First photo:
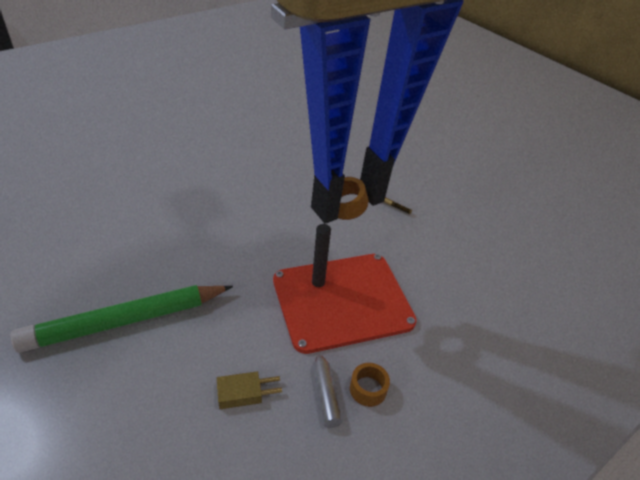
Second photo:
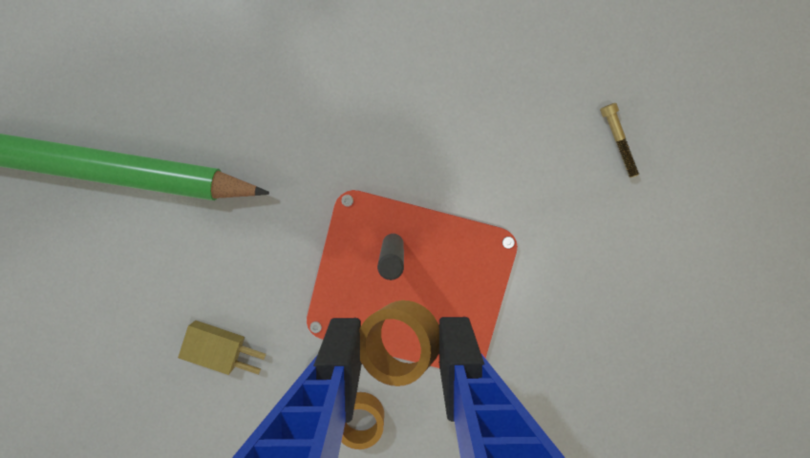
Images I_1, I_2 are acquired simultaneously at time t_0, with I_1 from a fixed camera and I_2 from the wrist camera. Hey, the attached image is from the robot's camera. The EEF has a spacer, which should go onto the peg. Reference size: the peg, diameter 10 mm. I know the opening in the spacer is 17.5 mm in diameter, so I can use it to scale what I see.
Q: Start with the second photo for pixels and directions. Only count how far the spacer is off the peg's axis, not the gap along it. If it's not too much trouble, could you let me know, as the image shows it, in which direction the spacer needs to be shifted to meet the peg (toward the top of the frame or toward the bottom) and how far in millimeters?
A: Toward the top of the frame, 16 mm
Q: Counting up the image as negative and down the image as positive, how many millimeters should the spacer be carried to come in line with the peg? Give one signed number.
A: -16 mm
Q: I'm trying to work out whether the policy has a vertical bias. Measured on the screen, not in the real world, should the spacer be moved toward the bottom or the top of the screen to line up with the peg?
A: Top
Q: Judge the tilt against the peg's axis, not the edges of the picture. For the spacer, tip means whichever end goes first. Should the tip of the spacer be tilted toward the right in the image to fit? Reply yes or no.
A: no
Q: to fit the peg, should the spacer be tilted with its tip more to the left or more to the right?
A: left
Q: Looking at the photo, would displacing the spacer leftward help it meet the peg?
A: Yes
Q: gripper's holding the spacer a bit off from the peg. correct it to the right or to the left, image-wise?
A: to the left
